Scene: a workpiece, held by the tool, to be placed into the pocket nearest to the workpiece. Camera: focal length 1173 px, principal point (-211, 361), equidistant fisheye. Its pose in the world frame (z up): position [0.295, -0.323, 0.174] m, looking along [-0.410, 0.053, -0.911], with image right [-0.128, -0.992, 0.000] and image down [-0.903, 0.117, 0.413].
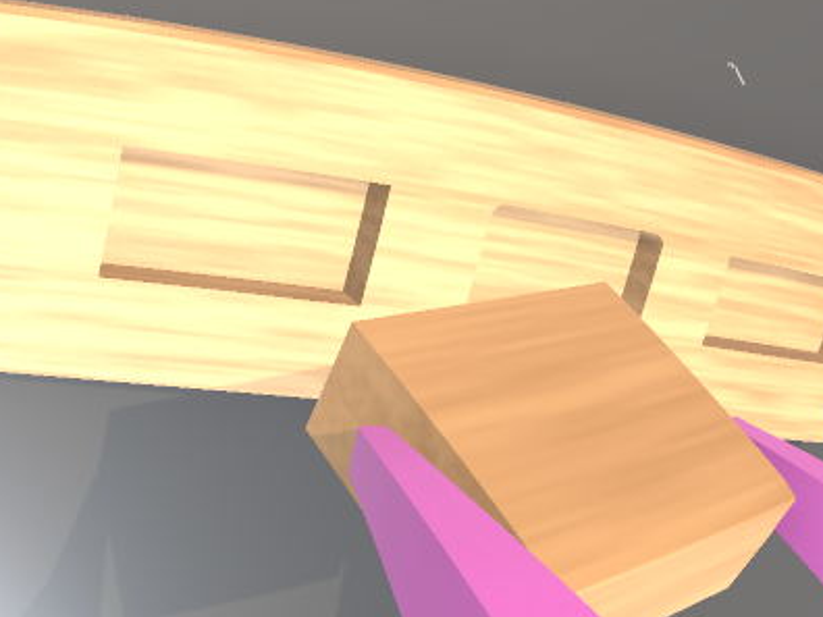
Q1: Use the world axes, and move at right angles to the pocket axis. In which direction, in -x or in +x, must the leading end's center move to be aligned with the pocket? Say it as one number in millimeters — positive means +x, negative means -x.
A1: -8
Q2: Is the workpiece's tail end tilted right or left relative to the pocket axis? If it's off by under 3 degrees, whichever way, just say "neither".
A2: right
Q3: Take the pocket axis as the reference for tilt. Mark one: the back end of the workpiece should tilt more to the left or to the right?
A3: left
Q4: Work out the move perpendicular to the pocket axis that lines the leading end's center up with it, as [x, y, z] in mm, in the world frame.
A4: [-7.8, 1.3, 0.0]
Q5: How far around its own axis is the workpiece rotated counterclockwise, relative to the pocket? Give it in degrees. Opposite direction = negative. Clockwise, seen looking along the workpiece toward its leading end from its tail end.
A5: 5
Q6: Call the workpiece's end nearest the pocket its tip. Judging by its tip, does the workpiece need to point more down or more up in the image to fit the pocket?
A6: down
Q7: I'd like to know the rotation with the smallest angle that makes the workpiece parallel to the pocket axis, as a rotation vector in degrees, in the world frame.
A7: [-11, 19, 0]
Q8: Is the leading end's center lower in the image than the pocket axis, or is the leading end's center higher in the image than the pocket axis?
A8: higher
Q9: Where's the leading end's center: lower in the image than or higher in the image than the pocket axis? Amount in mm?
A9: higher, 8 mm
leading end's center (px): (466, 350)
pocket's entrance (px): (250, 229)
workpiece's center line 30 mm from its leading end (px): (634, 559)
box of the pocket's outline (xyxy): [98, 145, 391, 306]
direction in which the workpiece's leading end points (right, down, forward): [-0.24, -0.66, 0.72]
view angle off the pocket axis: 28 degrees
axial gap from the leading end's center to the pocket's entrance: 64 mm
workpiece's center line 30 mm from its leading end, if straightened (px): (623, 491)
